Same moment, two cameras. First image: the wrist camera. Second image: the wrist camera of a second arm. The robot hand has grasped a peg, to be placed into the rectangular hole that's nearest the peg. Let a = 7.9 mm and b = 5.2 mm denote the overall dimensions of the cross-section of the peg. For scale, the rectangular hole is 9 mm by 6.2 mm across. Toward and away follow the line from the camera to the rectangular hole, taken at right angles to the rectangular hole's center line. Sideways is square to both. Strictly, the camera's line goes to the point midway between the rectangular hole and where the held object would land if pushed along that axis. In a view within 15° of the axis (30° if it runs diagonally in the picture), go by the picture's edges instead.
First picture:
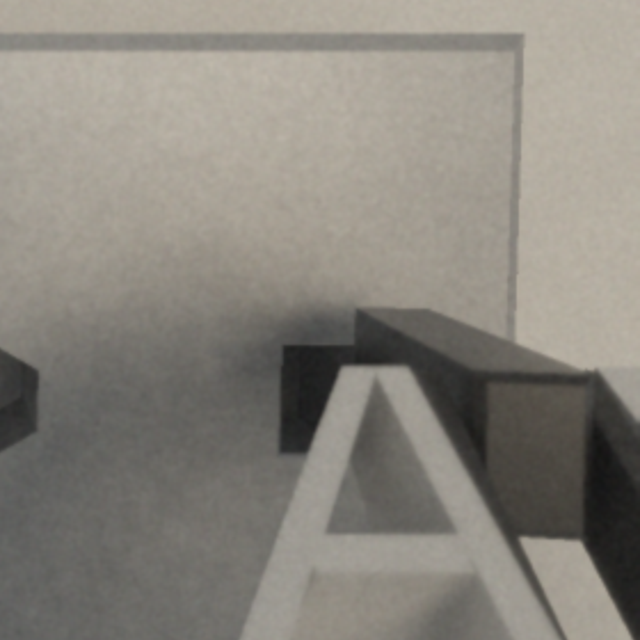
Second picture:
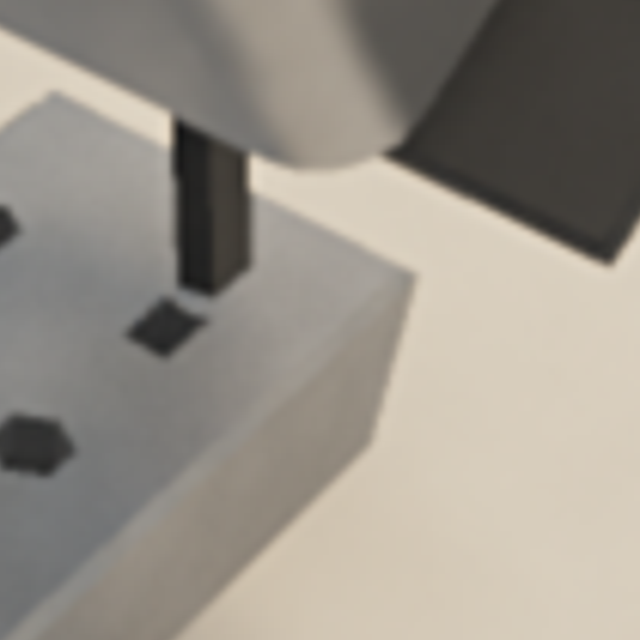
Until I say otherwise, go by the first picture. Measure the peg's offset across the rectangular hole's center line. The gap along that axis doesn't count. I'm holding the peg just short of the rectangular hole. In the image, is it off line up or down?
up

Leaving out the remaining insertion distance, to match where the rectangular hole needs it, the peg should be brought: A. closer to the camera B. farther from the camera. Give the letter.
A

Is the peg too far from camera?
Yes

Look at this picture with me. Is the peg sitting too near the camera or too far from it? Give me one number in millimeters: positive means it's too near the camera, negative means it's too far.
-0.6 mm

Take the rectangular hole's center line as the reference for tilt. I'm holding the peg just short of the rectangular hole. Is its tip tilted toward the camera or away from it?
Away from the camera.
